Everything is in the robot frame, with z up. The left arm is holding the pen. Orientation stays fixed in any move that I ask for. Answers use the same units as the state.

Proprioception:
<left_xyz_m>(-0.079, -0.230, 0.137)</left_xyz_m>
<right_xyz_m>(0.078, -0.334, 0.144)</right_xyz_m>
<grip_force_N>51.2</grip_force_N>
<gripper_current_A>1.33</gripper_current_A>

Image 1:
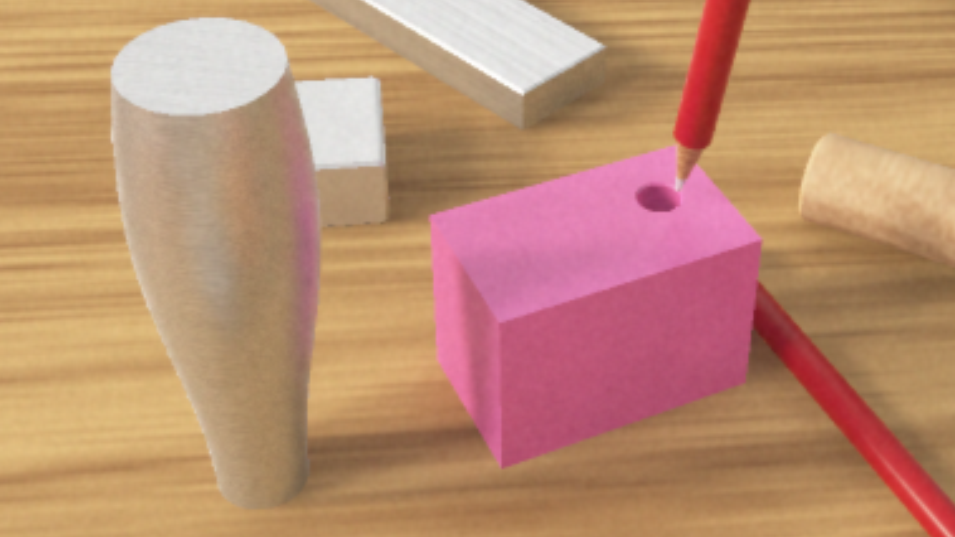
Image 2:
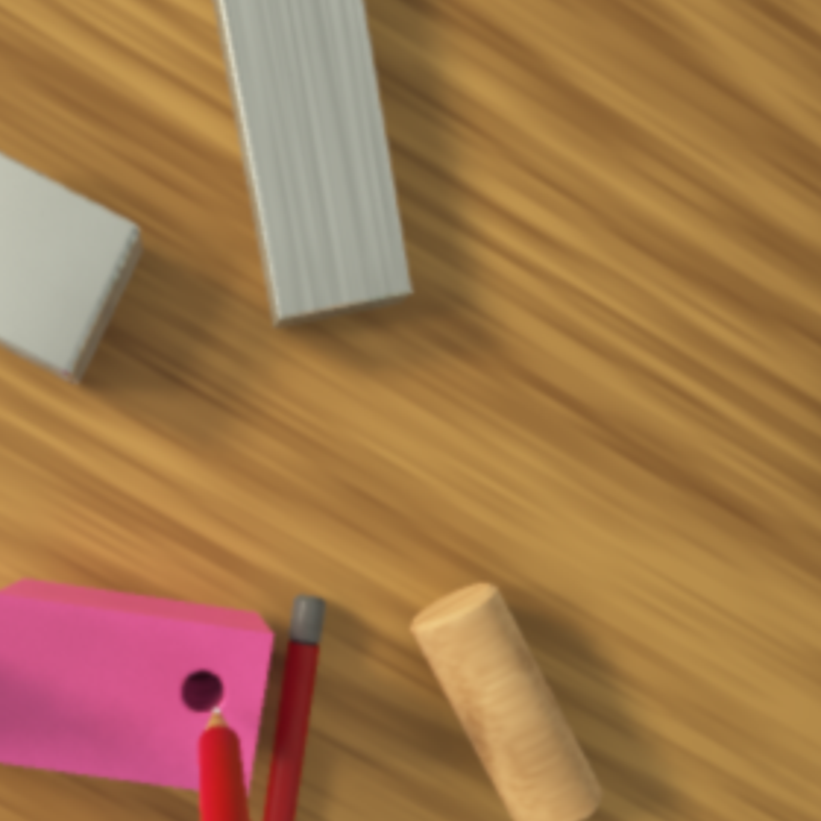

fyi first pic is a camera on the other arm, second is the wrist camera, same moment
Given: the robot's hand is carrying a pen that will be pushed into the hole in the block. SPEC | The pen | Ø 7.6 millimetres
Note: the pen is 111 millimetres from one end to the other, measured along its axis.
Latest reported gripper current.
1.33 A
